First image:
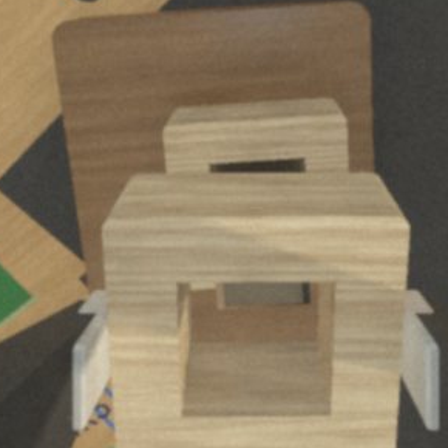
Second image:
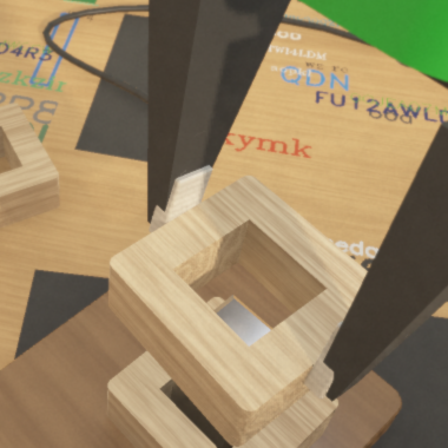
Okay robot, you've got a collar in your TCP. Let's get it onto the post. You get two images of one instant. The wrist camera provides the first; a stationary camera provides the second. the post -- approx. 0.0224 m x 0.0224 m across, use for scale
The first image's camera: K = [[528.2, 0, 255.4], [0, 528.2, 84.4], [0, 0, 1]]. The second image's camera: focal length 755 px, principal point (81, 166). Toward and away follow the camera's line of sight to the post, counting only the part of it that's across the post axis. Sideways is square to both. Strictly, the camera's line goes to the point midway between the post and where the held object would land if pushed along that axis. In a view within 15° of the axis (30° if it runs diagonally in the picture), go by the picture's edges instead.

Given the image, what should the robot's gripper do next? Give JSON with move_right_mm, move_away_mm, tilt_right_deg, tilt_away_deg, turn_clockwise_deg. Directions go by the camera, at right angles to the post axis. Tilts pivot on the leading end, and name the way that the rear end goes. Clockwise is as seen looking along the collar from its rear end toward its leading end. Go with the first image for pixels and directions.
{"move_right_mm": 1.4, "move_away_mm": 0.3, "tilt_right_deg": -1, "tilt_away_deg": 0, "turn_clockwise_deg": -4}
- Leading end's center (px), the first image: (255, 286)
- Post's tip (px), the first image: (261, 269)
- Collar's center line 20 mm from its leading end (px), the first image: (256, 350)
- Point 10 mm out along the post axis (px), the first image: (261, 295)
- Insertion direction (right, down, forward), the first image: [0.00, -0.21, 0.98]
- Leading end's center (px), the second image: (237, 319)
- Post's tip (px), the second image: (236, 337)
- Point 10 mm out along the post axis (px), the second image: (241, 318)
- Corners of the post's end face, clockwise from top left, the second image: (190, 334), (234, 298), (283, 340), (239, 379)
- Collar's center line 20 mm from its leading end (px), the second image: (248, 279)
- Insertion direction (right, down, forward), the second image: [0.01, 0.68, 0.73]
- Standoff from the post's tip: 7 mm
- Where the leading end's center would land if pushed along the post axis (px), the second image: (233, 333)
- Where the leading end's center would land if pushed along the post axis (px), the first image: (255, 268)
